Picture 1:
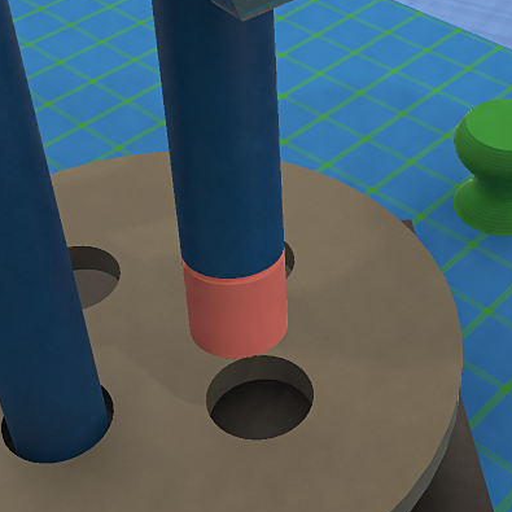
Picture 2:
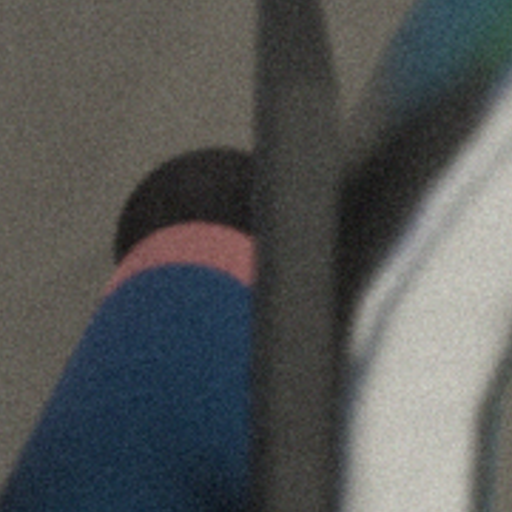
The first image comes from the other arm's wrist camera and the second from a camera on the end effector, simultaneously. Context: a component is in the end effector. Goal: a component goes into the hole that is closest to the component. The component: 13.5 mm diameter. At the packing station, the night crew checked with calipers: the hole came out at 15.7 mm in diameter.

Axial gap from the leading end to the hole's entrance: 12.8 mm

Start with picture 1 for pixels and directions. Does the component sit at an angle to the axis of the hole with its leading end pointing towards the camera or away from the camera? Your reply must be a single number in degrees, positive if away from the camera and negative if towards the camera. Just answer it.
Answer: -6

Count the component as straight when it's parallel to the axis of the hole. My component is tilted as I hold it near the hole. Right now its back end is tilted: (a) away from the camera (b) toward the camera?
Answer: a
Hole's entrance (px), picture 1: [259, 395]
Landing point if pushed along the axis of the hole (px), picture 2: [196, 274]
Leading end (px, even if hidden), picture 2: [200, 314]
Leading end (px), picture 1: [239, 330]

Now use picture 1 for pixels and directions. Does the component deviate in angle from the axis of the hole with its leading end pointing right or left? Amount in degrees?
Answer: Left, 1°

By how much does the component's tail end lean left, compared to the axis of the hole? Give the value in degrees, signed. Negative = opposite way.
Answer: -1
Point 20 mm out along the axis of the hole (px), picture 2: [226, 313]

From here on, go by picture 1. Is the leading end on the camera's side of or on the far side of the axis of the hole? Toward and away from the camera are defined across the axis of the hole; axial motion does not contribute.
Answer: Far side

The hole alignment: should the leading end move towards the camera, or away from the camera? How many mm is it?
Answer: Towards, 1.4 mm
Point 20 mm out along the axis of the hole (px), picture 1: [251, 299]
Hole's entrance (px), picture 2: [217, 250]
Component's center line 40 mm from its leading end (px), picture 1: [218, 70]
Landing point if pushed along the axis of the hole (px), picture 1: [245, 390]
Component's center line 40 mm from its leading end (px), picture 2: [147, 468]

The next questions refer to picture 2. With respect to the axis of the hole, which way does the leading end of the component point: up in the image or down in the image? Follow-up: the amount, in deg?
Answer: Down, 1°

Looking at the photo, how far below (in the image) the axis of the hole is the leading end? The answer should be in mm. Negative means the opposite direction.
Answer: 1.9

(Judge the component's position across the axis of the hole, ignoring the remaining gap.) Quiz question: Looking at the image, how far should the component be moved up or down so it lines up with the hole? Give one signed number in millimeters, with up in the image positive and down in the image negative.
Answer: +1.9 mm
